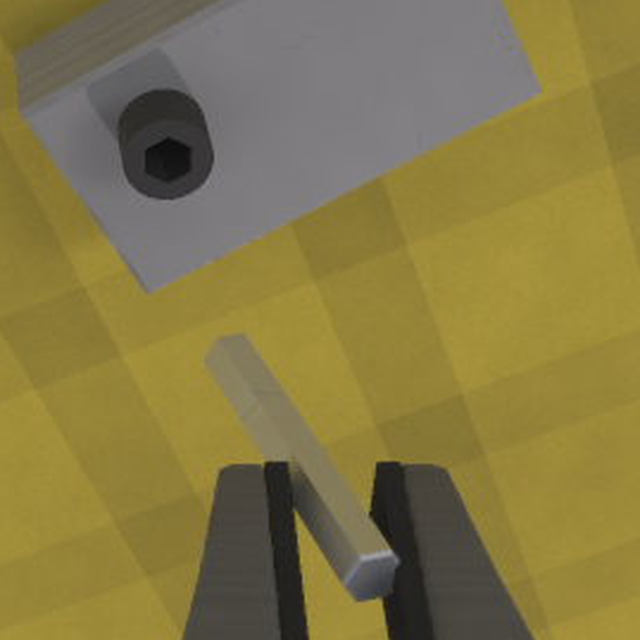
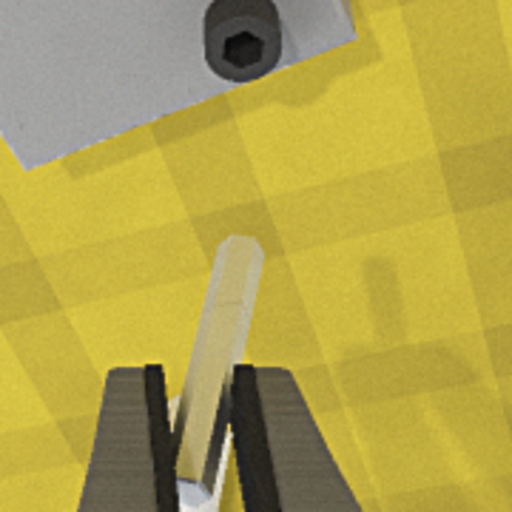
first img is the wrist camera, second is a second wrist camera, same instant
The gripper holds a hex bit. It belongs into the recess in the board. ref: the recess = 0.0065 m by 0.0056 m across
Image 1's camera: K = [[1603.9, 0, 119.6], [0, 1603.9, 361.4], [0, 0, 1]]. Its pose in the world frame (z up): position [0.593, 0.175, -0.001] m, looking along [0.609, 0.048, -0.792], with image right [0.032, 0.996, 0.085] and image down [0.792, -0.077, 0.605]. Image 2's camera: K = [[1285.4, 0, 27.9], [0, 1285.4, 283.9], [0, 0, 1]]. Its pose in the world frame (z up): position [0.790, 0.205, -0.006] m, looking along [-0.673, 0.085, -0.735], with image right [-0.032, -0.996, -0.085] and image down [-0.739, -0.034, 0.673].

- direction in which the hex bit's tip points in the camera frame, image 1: [-0.27, -0.50, 0.82]
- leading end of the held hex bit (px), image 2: (242,248)
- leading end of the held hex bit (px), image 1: (229,354)
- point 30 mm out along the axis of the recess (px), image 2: (252,179)
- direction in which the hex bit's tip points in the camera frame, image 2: [0.27, -0.72, 0.64]
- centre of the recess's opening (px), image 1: (168,160)
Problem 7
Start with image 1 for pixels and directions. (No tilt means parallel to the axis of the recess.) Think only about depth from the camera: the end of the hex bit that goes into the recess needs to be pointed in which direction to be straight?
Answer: Toward the camera
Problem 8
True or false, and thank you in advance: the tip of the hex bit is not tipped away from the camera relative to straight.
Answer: False
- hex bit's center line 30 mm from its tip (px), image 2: (195,448)
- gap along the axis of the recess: 41.0 mm
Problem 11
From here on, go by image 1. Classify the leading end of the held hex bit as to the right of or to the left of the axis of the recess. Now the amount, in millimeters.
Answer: right, 1.8 mm
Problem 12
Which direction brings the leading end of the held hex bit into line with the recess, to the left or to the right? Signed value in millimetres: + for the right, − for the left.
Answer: -1.8
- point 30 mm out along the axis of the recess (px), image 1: (199,306)
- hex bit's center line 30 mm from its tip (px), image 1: (347,535)
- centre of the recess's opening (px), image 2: (243,49)
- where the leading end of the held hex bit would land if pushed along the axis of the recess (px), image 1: (180,145)
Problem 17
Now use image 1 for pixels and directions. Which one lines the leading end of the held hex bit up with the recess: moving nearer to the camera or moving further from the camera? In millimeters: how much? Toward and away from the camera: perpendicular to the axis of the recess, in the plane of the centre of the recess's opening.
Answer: further, 1.6 mm
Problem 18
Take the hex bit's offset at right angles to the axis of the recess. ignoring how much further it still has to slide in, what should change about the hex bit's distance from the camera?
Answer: make it farther
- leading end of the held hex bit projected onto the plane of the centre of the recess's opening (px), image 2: (231,61)
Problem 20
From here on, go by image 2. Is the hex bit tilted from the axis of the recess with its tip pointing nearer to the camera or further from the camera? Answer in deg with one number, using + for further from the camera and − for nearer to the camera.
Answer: -4
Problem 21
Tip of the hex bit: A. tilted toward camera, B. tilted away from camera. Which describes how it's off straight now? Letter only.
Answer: A
